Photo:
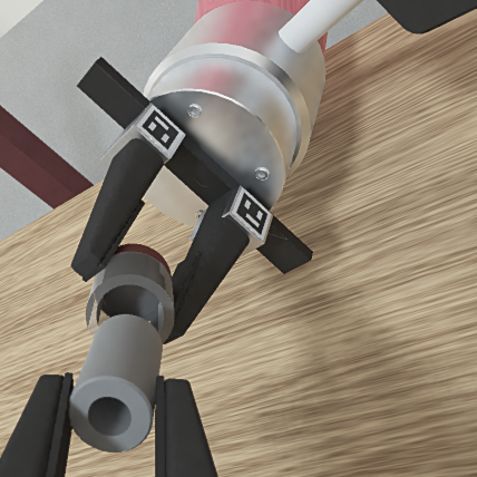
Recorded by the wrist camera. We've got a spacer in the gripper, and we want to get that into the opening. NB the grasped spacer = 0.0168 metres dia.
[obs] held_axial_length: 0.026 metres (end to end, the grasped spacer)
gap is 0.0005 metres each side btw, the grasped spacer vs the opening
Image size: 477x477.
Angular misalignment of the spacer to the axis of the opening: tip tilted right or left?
Right
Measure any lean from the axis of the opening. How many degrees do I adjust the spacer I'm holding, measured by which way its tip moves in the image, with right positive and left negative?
-5°
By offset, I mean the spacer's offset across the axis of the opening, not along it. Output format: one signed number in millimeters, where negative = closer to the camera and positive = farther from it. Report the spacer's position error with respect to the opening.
2.0
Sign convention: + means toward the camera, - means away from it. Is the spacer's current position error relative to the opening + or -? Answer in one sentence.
The error is -.
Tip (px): [127, 346]
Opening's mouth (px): [129, 316]
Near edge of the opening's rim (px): [132, 284]
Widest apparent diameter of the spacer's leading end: 70 px
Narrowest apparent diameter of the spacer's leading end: 62 px
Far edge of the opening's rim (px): [127, 346]
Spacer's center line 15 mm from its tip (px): [118, 383]
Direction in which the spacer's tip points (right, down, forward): [0.12, -0.20, 0.97]
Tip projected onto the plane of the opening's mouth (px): [129, 323]
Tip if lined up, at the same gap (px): [127, 339]
